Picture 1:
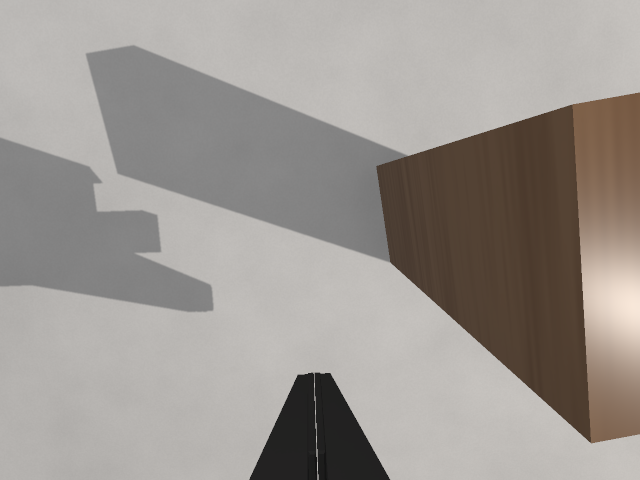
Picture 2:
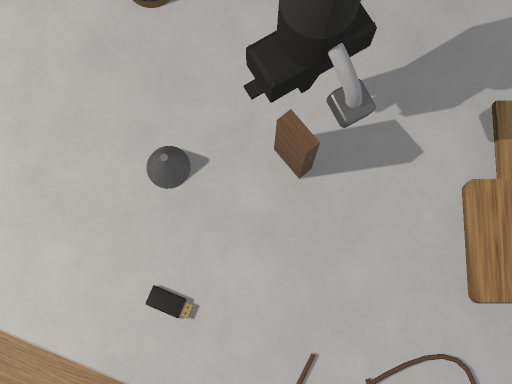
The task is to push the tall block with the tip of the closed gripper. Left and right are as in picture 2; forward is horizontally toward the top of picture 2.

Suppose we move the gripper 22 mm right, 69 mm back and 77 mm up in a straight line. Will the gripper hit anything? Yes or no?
No
